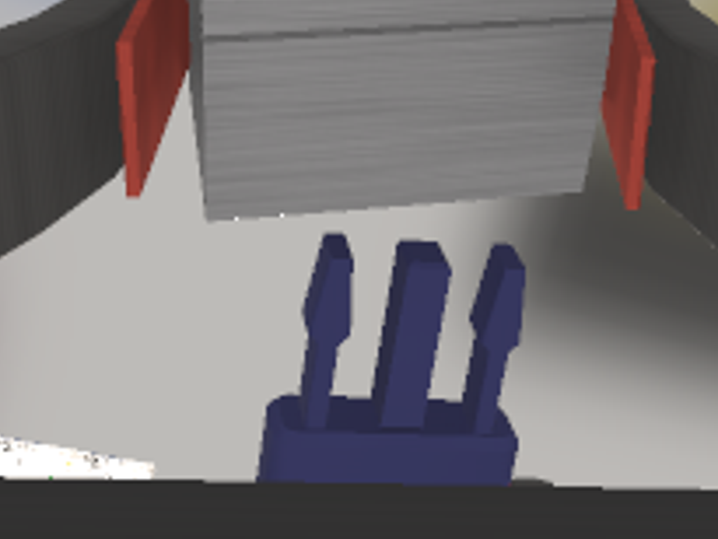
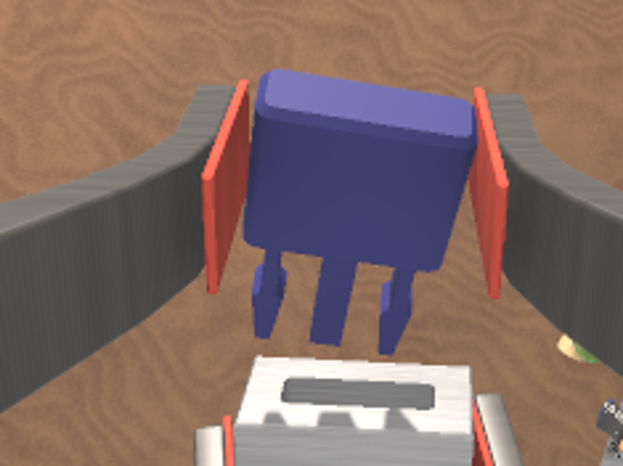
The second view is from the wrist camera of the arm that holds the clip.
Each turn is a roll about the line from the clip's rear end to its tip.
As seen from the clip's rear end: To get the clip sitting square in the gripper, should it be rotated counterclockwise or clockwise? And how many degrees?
counterclockwise, 2°
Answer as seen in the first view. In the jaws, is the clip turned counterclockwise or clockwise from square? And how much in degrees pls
counterclockwise, 2°
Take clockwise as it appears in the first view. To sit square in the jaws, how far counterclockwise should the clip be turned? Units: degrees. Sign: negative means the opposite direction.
-2
